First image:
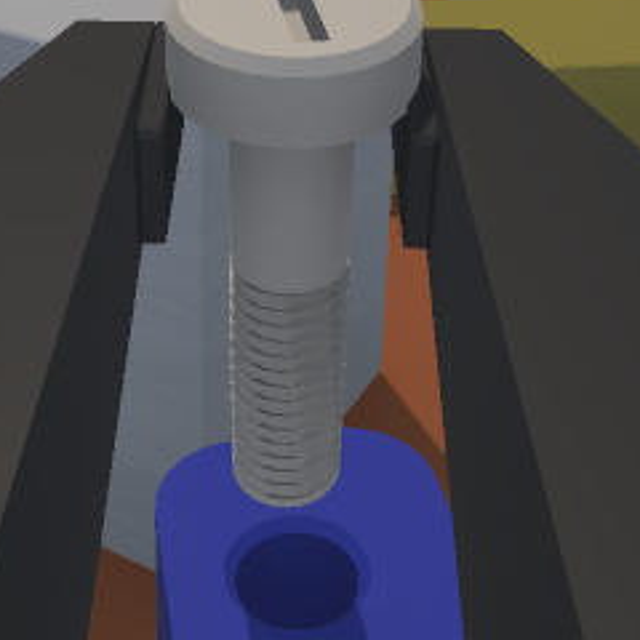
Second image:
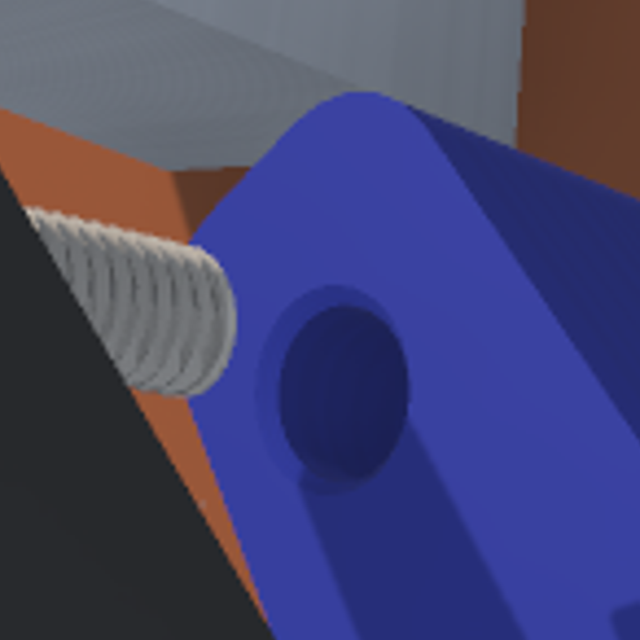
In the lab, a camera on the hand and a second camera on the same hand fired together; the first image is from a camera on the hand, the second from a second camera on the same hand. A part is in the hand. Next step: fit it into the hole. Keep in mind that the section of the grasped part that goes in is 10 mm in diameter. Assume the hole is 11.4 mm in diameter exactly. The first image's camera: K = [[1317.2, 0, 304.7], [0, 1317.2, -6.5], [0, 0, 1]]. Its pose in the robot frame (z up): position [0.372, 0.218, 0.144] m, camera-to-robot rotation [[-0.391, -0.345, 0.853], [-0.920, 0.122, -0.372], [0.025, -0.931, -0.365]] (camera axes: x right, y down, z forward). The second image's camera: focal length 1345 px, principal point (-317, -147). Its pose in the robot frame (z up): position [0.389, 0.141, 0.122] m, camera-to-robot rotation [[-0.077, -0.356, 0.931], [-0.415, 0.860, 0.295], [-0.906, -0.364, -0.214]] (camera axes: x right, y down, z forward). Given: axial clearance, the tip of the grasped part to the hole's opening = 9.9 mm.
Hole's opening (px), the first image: (297, 570)
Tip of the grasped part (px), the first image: (286, 466)
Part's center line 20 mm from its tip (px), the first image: (289, 292)
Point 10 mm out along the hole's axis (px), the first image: (299, 482)
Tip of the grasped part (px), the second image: (186, 321)
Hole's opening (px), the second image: (327, 386)
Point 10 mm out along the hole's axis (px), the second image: (204, 344)
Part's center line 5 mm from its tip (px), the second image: (125, 308)
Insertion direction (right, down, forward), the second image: [0.91, 0.36, 0.21]
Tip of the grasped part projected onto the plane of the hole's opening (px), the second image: (306, 363)
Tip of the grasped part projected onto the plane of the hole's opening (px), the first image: (284, 551)
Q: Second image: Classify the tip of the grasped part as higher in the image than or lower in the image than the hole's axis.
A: Higher
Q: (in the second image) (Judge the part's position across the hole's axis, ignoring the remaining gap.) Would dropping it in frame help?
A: Yes
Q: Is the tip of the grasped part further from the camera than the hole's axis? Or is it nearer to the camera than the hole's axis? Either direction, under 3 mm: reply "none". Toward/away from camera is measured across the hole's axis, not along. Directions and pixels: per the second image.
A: none
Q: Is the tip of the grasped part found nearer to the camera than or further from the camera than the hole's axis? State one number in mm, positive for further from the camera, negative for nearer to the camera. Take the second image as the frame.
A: 2.3
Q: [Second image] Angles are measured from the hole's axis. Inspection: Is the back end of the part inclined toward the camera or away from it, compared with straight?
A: The back end is inclined 3.6° toward the camera.
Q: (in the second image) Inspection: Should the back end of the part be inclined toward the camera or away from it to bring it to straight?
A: The back end should be inclined 3.6° away from the camera.
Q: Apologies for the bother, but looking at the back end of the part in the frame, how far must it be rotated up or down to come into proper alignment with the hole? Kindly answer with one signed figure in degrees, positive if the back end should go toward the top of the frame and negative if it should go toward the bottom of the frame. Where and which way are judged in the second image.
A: +5.3°
